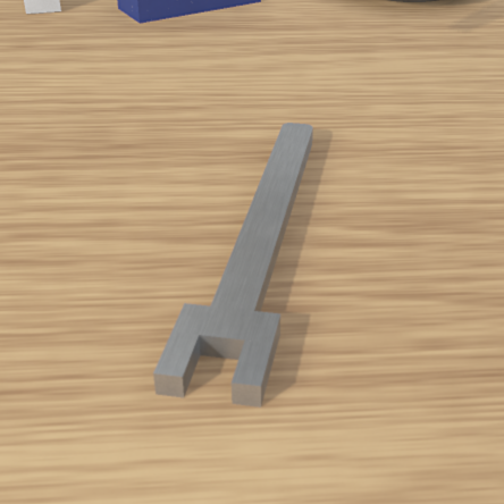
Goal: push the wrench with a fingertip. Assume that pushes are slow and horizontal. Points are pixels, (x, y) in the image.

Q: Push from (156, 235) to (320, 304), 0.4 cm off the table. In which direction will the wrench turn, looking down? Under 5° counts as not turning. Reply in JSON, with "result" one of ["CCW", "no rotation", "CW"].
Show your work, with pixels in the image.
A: In the image, it goes mostly right.
The center of mass is at (259, 242).
The push's line passes below the center of mass.
Pushing right, below the center of mass, turns it counterclockwise.
Answer: {"result": "CCW"}
